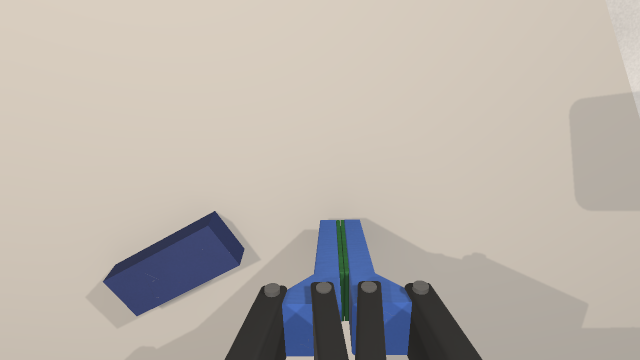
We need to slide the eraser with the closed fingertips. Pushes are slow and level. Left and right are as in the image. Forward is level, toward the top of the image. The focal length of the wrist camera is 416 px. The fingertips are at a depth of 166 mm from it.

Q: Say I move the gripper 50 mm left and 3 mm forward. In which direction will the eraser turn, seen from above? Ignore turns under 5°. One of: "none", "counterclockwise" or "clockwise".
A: counterclockwise

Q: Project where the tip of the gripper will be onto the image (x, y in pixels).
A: (215, 234)

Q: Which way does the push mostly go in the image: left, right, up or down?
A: left

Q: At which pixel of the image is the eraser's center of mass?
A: (175, 264)
